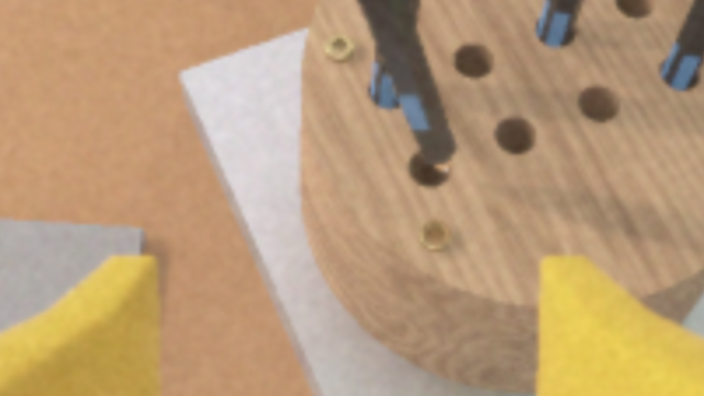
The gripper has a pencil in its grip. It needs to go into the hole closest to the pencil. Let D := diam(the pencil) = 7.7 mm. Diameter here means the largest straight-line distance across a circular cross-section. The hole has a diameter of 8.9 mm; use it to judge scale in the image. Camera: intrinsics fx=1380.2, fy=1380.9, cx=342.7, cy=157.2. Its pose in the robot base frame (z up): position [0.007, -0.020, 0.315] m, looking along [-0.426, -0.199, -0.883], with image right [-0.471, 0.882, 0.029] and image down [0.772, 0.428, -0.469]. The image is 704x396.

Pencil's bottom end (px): [445, 169]
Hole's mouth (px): [429, 168]
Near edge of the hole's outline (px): [425, 187]
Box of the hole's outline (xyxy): [407, 148, 451, 187]
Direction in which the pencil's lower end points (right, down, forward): [0.19, 0.33, 0.92]
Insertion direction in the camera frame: [-0.03, 0.47, 0.88]
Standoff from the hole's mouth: 5 mm
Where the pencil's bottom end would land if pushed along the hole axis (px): [443, 180]
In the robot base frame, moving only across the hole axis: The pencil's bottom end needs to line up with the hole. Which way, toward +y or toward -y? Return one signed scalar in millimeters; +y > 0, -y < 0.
-4
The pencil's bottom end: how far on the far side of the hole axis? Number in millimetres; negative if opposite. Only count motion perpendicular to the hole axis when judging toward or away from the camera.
-2
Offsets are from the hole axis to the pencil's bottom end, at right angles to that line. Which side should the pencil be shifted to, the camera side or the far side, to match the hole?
The far side, 2 mm.
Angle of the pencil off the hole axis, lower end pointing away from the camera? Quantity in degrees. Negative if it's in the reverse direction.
+11
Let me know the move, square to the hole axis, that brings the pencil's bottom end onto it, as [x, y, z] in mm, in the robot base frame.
[-1.3, -3.7, 0.0]
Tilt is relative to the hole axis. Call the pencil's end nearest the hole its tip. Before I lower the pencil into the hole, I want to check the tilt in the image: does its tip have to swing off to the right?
No
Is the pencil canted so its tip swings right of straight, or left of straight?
Right
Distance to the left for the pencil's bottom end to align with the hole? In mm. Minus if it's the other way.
+3
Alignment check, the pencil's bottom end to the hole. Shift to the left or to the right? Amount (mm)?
Left, 3 mm
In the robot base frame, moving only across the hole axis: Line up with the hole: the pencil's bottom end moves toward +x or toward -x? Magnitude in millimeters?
-x, 1 mm
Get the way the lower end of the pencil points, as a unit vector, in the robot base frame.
[-0.23, 0.13, -0.97]
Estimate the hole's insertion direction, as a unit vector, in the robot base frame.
[0.00, 0.00, -1.00]
